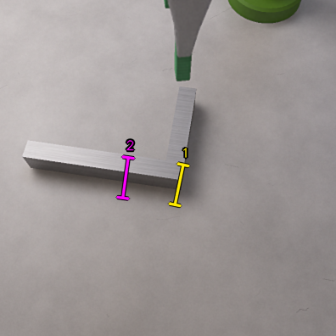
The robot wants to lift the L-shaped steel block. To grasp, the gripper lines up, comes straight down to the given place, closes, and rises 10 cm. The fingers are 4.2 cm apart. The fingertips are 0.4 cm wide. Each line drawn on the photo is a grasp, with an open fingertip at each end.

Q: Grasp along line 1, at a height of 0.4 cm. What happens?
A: A finger hits the L-shaped steel block on the way in.
